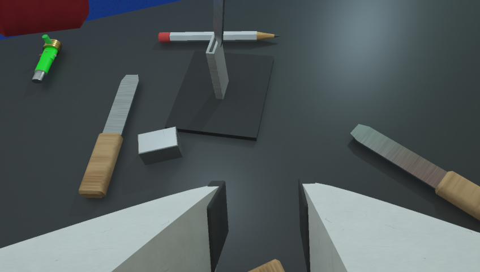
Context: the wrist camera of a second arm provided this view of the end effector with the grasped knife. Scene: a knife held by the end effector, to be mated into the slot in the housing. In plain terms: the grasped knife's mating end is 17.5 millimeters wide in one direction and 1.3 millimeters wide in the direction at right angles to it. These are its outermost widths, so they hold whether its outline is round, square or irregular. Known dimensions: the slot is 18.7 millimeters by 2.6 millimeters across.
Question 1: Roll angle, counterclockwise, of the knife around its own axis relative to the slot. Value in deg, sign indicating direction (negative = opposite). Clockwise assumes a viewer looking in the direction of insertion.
35
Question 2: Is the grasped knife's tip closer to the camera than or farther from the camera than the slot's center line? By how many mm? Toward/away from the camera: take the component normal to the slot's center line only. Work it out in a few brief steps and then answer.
Leading end at (217, 41), slot at (213, 43)
Gap along the axis ≈ 2.9 mm
Pushed straight in, it lands at (218, 44)
Its miss has a component of 2.3 px closer to the camera
Scale that way ≈ 0.84 px/mm
Offset = 2.3 / 0.84 = 2.7 mm
Answer: 2.7 mm closer
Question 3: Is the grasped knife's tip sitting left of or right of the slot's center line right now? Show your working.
Leading end at (217, 41), slot at (213, 43)
Gap along the axis ≈ 2.9 mm
Pushed straight in, it lands at (218, 44)
Its miss has a component of 4.6 px right
Scale that way ≈ 1.27 px/mm
Offset = 4.6 / 1.27 = 3.6 mm
Answer: right
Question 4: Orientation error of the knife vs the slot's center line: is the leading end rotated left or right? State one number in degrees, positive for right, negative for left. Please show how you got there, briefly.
Leading end at (217, 41)
30 mm back along its center line: (218, 9)
If it were straight, that would be at (211, 8)
The difference has a component of 6.8 px right
At about 1.42 px/mm, that's 6.8 / 1.42 = 4.8 mm
Its top leans asin(4.8 / 30) = 9° that way, so its leading end points left
Answer: -9
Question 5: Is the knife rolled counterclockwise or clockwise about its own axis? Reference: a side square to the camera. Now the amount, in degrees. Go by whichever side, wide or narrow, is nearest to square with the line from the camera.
22° counterclockwise
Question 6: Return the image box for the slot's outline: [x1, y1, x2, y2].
[208, 35, 217, 51]
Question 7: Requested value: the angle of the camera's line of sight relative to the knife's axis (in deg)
48
